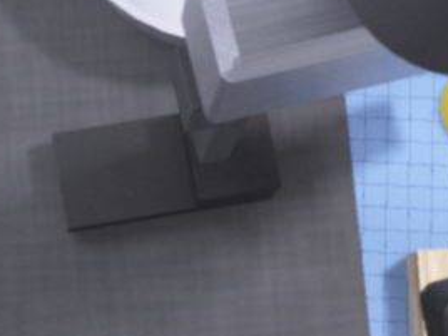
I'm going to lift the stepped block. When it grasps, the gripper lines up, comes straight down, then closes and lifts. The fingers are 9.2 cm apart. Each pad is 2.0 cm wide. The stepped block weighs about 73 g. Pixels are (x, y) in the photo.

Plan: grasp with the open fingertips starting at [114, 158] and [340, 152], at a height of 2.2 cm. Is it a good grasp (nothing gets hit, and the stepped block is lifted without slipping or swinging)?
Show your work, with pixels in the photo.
Way in: clear.
The fingers overlap it by 1.5 cm from their tips.
Width at the pads: 3.5 cm
Once gripped, the pads press on it head-on.
Weight: about 73 g
Center of mass: [184, 160], 1.9 cm horizontally from the middle of where it's gripped
The pads can hold that.
Answer: Yes
